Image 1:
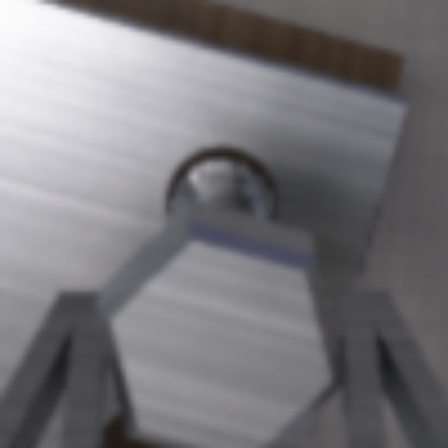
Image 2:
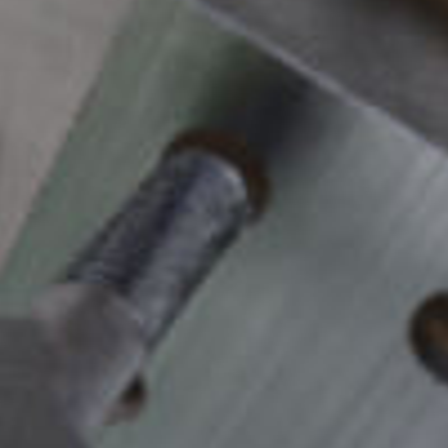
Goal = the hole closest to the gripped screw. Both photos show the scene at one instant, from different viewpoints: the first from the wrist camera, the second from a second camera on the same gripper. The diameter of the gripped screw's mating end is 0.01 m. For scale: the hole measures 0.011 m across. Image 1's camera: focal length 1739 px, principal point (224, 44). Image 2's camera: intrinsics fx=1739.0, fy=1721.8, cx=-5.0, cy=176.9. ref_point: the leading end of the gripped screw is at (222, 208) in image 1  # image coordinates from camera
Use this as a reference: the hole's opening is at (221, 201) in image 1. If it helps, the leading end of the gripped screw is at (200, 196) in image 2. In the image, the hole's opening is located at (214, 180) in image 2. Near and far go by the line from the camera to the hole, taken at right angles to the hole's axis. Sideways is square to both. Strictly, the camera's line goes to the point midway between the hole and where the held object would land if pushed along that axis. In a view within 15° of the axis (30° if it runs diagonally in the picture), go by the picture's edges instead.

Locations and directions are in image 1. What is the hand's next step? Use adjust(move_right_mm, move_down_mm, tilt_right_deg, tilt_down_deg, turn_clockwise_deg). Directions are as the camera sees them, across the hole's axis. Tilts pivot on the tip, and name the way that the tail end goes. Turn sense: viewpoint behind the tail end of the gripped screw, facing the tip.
adjust(0.0, 0.0, 0, 0, 0)
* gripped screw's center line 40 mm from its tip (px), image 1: (221, 317)
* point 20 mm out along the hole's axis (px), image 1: (222, 246)
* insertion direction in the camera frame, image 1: [0.00, -0.10, 0.99]
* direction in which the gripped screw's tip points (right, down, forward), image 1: [0.00, -0.10, 0.99]
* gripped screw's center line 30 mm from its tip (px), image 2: (55, 375)
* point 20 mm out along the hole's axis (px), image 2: (125, 288)
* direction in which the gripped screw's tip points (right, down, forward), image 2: [0.46, -0.45, 0.76]
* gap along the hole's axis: 3 mm
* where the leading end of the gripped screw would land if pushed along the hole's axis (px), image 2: (214, 179)
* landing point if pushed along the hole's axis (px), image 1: (222, 201)
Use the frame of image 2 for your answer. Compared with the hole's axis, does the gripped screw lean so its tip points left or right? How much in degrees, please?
left, 0.2 degrees
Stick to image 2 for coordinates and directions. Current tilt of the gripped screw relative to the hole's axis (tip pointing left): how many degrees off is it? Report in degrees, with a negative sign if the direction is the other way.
+0.2
